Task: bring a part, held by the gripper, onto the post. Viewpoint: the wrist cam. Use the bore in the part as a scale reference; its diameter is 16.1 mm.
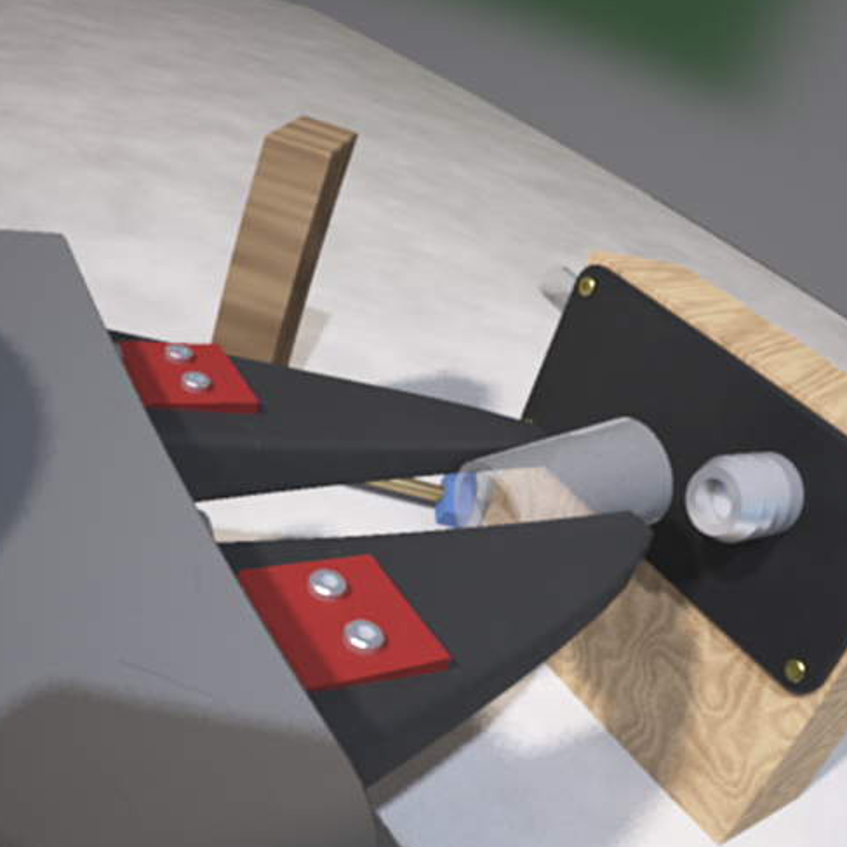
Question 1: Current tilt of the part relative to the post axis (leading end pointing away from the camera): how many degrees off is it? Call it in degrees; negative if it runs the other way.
-8
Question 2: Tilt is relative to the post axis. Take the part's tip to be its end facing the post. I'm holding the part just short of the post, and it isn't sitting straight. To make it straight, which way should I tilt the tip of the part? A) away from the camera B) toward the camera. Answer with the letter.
A
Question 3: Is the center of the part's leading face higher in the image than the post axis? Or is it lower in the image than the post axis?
higher
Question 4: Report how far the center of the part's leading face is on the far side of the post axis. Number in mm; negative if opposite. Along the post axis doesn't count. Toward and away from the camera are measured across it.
+7
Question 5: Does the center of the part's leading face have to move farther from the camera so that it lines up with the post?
no
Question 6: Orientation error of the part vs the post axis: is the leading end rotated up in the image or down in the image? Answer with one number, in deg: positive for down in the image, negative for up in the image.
-11
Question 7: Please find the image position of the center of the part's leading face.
[634, 471]
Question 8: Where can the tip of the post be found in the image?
[713, 500]
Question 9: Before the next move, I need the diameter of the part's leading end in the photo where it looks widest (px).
110
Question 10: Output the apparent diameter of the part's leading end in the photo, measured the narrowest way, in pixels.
70
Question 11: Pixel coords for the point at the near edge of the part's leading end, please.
[671, 467]
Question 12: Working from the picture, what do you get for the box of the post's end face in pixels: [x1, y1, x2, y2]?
[686, 466, 742, 535]
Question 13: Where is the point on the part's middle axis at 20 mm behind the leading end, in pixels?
[541, 502]
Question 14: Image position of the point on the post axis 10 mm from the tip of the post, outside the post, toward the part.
[677, 505]
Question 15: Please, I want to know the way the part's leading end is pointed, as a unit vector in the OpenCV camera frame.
[0.72, -0.23, 0.66]
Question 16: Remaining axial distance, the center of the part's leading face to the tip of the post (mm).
11 mm
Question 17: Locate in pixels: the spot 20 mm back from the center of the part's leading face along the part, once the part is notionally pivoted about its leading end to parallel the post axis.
[548, 478]
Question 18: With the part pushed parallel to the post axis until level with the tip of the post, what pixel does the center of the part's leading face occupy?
[676, 467]
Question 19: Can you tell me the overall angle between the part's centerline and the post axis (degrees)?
13
